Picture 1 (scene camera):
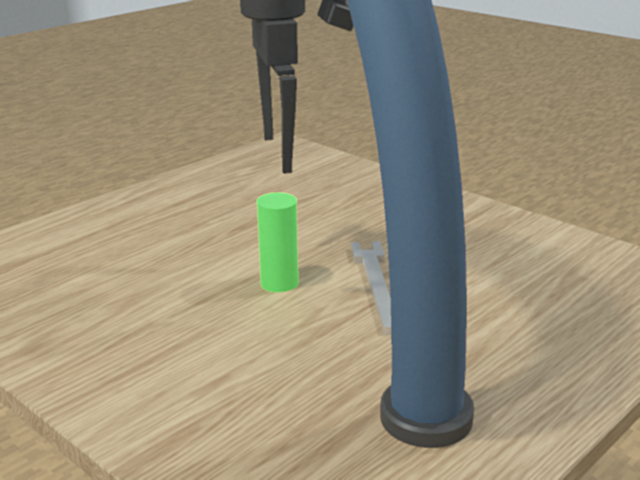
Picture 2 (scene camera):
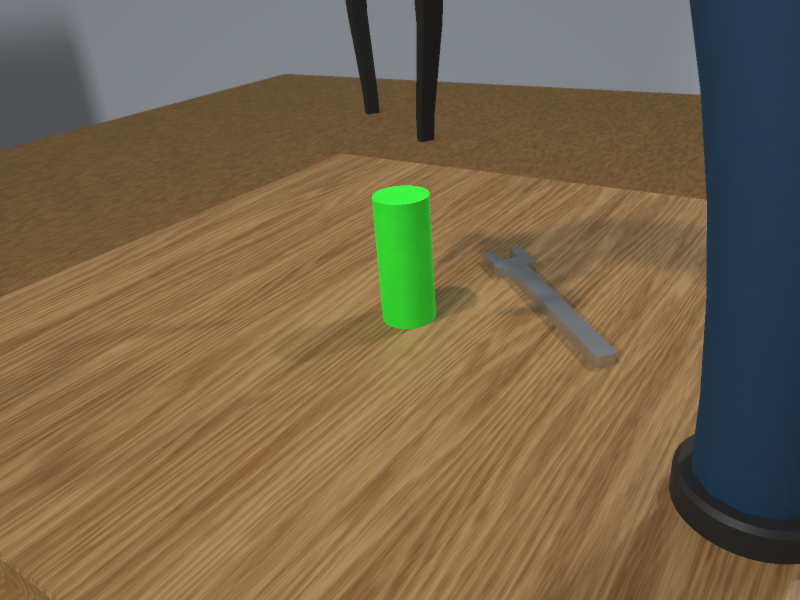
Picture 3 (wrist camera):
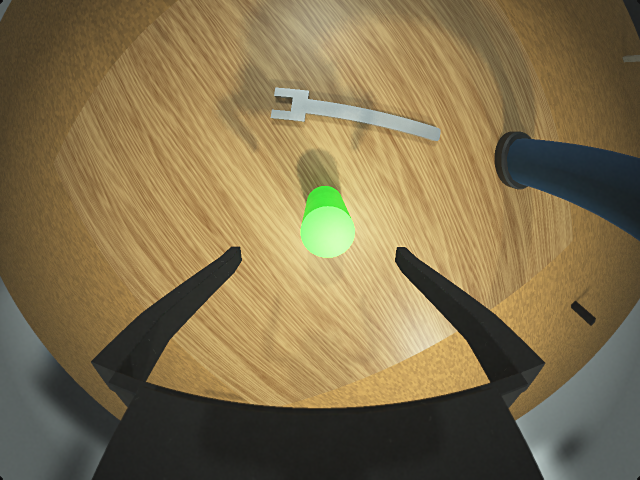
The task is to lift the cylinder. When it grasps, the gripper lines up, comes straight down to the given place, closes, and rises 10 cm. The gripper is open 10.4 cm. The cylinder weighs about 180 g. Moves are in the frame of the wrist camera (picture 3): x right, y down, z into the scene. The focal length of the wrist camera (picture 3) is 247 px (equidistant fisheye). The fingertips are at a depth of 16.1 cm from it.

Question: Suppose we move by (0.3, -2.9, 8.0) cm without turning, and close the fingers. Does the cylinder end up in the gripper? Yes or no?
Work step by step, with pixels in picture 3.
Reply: Open fingertips: (269, 220) and (374, 220)
Their height above the table: 8.1 cm
Way in: clear.
The fingers overlap it by 3.1 cm from their tips.
Width at the pads: 4.8 cm
Once gripped, the pads press on it head-on.
Weight: about 180 g
Center of mass: (326, 215), 0.2 cm horizontally from the middle of where it's gripped
The pads can hold that.
Answer: Yes

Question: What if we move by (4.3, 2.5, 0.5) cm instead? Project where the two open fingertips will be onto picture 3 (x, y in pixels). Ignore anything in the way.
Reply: (305, 290) and (445, 286)

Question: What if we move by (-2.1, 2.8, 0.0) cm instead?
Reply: (214, 292) and (364, 295)
